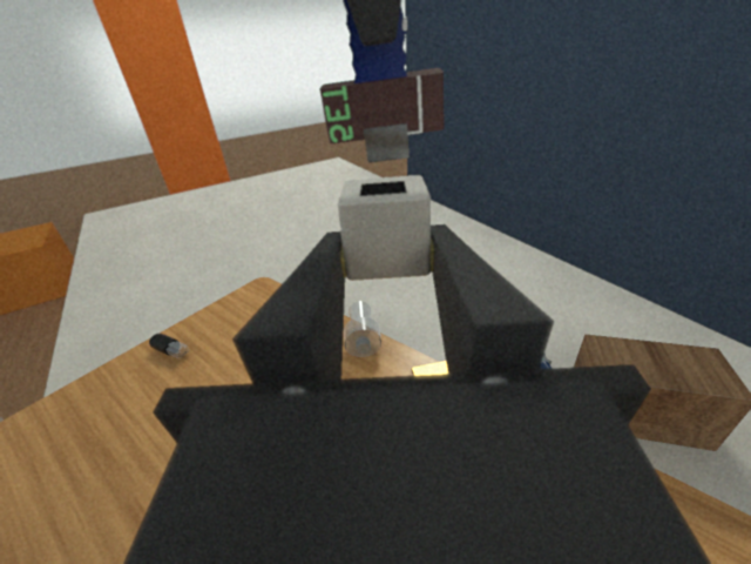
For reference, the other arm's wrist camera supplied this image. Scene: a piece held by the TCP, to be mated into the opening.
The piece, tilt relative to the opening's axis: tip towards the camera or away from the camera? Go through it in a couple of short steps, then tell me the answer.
If it were straight, the piece would be seen about 79° from end-on
It's seen about 73° from end-on
Its back end leans 79 - 73 = 6° towards the camera, so its tip points away from the camera
Final answer: Away
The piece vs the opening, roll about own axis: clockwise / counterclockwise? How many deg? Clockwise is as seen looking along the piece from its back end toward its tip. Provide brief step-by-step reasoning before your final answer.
Across its tip, its midline runs from (369, 156) to (406, 152)
Matched to the opening, that would run from (369, 156) to (406, 152)
So it's rolled about 0°
Final answer: 0°
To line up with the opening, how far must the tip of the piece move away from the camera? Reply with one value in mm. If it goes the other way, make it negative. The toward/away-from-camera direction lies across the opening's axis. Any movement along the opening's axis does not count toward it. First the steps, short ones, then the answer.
Tip at (387, 154), opening at (383, 188)
Gap along the axis ≈ 8.6 mm
Pushed straight in, it lands at (389, 183)
Its miss has a component of 4.6 px away from the camera
Scale that way ≈ 0.88 px/mm
Offset = 4.6 / 0.88 = 5.2 mm
Final answer: -5.2
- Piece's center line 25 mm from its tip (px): (378, 56)
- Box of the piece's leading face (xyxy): [369, 146, 408, 162]
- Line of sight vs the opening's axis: 75°
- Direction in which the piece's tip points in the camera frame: [0.12, 0.80, 0.59]
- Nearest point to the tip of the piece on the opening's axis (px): (381, 158)
